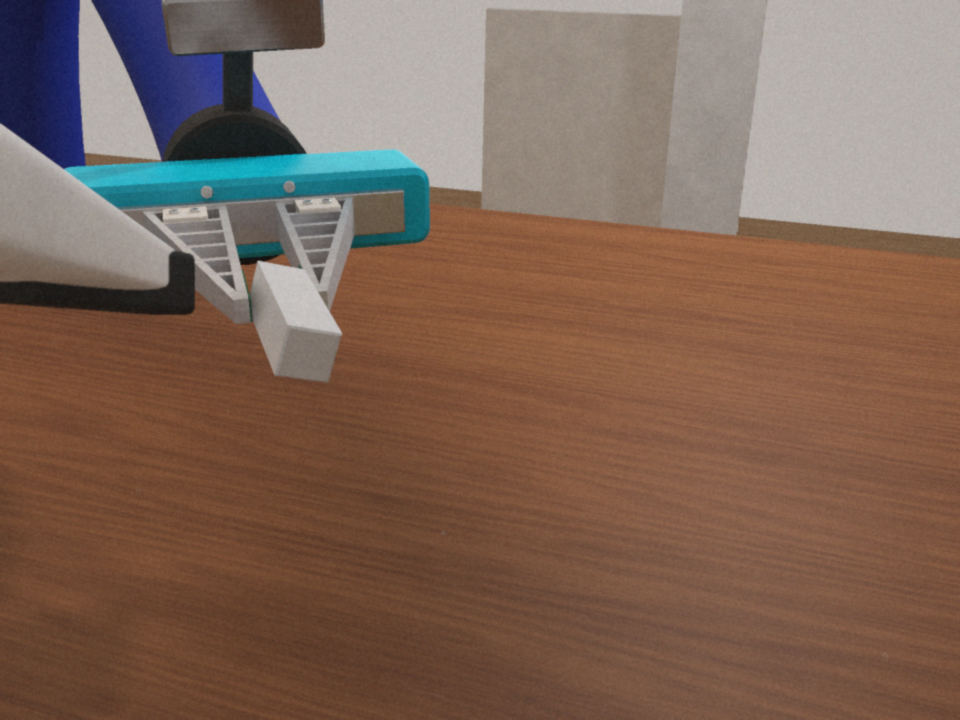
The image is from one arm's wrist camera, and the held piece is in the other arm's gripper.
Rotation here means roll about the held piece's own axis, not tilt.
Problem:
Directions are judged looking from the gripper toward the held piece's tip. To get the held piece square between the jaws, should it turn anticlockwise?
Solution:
No
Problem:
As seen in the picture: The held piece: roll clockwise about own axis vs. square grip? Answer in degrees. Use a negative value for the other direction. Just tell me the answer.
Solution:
18
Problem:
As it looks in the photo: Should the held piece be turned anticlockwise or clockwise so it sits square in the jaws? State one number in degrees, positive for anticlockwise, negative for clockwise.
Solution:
18
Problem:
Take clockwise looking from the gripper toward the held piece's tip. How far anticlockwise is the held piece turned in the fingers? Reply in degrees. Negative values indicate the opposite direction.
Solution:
18
